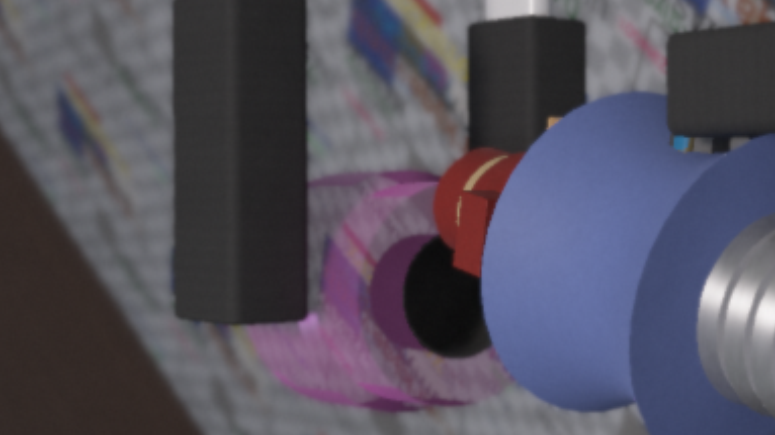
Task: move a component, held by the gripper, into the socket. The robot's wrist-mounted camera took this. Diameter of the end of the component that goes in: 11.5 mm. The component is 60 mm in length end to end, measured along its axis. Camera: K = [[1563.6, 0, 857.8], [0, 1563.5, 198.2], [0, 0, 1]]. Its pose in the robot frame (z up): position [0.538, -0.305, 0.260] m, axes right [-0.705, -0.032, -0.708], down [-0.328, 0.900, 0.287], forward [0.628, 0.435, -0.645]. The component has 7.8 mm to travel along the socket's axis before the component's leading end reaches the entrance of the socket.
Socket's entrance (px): (460, 294)
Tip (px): (479, 200)
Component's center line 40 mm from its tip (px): (733, 294)
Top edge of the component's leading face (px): (487, 149)
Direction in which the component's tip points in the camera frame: [-0.72, -0.20, 0.67]
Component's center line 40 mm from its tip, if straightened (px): (742, 197)
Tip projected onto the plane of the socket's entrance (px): (438, 201)
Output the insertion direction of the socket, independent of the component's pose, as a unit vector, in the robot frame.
[0.94, 0.33, 0.09]
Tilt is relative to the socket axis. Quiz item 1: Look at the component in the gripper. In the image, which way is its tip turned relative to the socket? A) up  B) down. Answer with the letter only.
A
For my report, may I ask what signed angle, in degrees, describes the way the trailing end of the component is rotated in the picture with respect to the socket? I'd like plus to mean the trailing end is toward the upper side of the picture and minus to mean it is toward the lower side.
-12.2°
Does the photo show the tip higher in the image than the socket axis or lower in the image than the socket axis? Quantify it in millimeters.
Higher, 10.0 mm
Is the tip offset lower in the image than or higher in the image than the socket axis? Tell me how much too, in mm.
Higher, 10.0 mm
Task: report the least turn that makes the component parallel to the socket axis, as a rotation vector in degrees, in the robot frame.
[0, -4, 11]
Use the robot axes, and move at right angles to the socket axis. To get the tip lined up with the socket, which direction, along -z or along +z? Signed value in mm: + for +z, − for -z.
0.3
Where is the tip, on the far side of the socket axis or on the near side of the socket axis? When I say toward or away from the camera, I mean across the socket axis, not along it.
Near side
